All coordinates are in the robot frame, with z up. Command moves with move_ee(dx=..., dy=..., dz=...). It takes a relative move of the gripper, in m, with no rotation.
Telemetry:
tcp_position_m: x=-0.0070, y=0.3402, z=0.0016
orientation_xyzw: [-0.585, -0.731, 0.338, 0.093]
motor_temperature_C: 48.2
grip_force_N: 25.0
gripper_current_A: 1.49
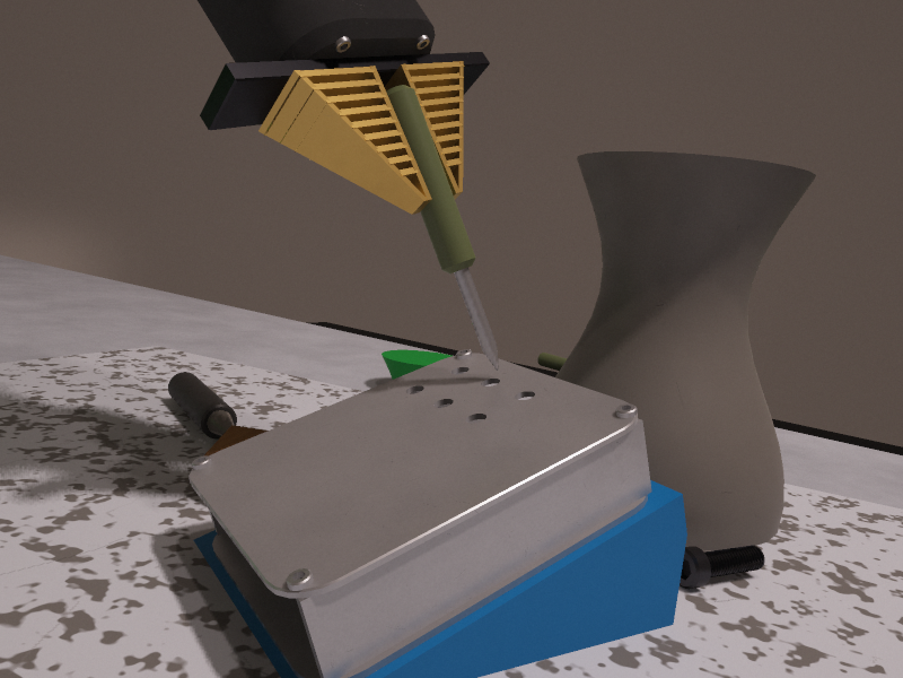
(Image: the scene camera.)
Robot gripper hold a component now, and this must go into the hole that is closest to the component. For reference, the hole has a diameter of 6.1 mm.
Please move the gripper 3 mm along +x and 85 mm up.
move_ee(dx=0.0030, dy=0.0000, dz=0.0850)
